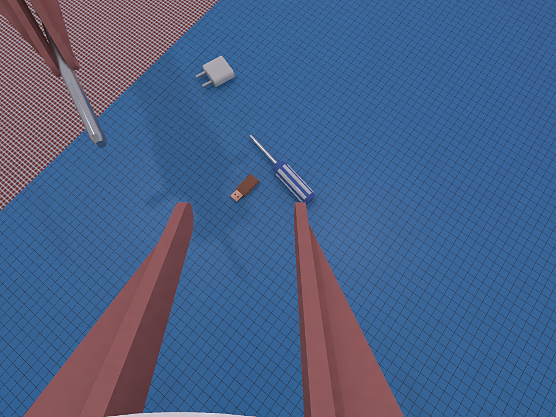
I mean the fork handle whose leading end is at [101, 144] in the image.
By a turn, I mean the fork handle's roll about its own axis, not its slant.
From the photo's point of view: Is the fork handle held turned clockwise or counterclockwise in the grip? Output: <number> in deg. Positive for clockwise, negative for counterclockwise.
5
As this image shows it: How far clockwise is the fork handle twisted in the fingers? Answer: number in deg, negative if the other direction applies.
5
